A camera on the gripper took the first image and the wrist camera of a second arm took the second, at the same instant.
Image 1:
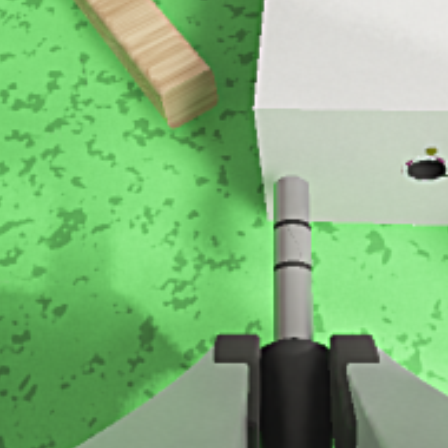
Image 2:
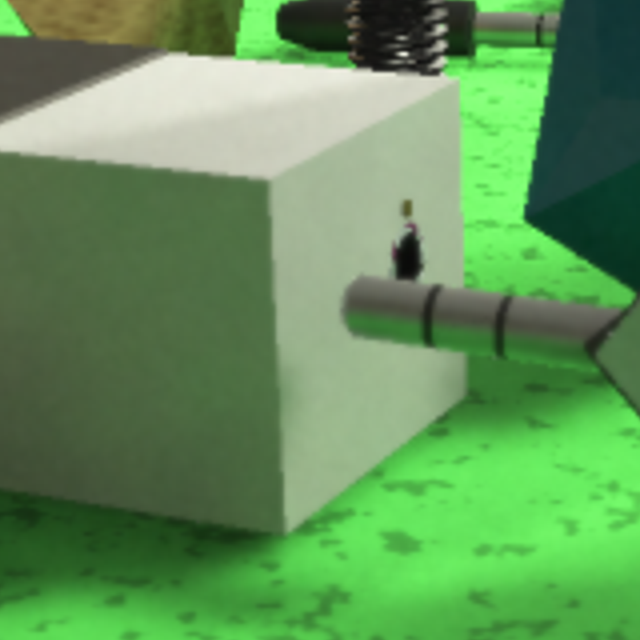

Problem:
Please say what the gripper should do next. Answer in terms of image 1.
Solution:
Swing the held audio plug's tail end 4 degrees left and 2 degrees closer to the camera, pivoting on its tip. Move the held audio plug 24.0 mm right and 4.5 mm farther from the camera. Then slide it straight in.
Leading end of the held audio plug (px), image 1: x=291, y=181
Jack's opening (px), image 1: x=426, y=170
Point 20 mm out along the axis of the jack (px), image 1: x=433, y=271
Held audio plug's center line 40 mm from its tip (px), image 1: x=295, y=417
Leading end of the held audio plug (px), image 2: x=349, y=304
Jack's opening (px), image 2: x=407, y=264
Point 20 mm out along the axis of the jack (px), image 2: x=577, y=284
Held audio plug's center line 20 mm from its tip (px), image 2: x=538, y=330
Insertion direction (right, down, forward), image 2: [-0.91, -0.13, 0.39]
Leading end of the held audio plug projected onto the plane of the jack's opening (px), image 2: x=303, y=299
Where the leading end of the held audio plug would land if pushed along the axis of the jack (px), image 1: x=292, y=157
